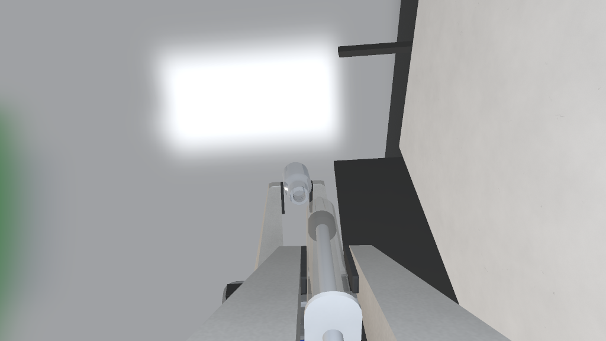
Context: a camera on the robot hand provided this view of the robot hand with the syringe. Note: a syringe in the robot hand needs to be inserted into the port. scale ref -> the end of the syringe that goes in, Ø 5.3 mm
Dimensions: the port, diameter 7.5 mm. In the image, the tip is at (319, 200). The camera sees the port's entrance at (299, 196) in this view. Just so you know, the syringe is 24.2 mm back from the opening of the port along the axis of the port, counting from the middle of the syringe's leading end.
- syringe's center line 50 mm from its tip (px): (324, 257)
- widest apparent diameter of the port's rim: 13 px
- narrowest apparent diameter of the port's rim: 12 px
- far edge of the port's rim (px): (300, 202)
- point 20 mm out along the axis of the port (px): (302, 211)
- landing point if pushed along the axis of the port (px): (314, 183)
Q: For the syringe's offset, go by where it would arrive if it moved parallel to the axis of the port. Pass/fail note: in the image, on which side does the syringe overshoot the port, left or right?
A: Right
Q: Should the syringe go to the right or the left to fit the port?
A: It should go to the left.
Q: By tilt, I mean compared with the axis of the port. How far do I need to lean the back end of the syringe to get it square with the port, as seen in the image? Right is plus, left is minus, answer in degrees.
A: 5°
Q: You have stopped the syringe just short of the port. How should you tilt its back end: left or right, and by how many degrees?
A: Right, 5°
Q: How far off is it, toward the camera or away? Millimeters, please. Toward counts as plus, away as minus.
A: +6 mm
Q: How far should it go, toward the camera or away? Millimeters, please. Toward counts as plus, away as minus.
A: -6 mm
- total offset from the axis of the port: 12 mm
